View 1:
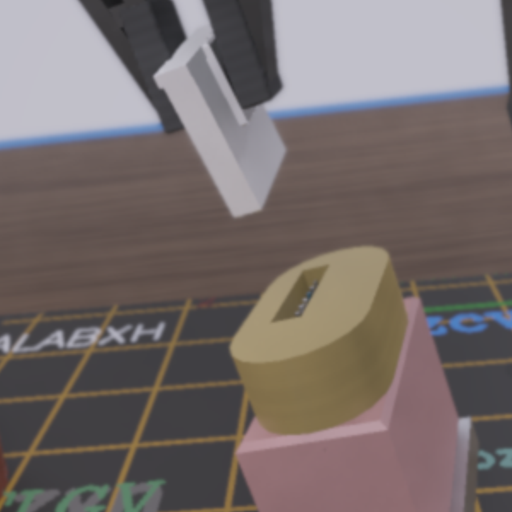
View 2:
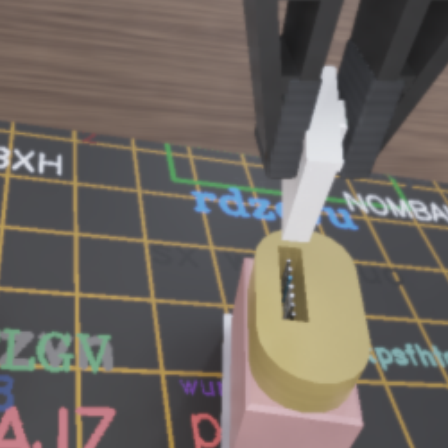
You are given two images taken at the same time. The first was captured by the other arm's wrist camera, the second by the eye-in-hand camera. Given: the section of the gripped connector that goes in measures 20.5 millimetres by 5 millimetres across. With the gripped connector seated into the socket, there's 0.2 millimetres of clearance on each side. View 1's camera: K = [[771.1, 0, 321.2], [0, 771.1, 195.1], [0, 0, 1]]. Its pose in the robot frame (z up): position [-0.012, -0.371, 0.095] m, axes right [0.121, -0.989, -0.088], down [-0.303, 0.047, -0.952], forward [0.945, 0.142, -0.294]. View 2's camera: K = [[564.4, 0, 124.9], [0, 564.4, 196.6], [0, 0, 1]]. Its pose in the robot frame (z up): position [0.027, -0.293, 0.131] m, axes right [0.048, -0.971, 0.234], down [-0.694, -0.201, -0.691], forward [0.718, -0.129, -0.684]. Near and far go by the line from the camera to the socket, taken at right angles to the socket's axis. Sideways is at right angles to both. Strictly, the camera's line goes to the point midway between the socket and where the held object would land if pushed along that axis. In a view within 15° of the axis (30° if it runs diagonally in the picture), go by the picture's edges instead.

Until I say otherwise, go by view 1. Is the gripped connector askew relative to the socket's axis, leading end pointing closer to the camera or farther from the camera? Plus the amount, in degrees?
farther, 11.4°
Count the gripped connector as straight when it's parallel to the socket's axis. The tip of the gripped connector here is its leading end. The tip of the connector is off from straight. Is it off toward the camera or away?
away
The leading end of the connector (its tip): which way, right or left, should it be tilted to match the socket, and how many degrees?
Left, 6.7°
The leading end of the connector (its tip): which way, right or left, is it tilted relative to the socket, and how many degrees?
Right, 6.7°
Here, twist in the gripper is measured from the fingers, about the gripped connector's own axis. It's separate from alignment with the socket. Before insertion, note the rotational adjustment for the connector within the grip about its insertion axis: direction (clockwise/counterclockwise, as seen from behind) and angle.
Counterclockwise, 8.8°
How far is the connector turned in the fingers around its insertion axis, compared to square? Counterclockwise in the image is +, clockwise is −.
-8.8°
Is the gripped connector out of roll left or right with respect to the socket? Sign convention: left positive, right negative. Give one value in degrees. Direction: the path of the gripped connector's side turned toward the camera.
0.7
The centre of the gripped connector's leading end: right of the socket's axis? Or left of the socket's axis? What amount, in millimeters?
0 mm
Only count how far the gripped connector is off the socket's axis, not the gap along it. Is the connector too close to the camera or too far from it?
Too far
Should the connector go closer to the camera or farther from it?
Closer
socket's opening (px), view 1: (302, 291)
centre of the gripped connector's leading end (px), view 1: (262, 183)
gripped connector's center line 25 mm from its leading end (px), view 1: (195, 52)
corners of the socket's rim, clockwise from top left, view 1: (302, 270), (330, 264), (301, 316), (270, 323)
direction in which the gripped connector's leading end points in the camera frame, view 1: [0.39, 0.82, 0.42]
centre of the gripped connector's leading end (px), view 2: (294, 199)
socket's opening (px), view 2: (292, 281)
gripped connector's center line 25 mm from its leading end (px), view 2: (320, 116)
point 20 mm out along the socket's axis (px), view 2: (312, 217)
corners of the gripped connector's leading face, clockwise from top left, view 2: (281, 159), (305, 161), (308, 243), (282, 240)
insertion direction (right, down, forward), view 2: [0.00, 0.74, 0.68]
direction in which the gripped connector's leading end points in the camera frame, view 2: [0.07, 0.57, 0.82]
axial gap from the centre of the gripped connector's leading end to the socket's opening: 18 mm
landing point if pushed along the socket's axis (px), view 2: (278, 258)
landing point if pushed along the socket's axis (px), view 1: (296, 279)
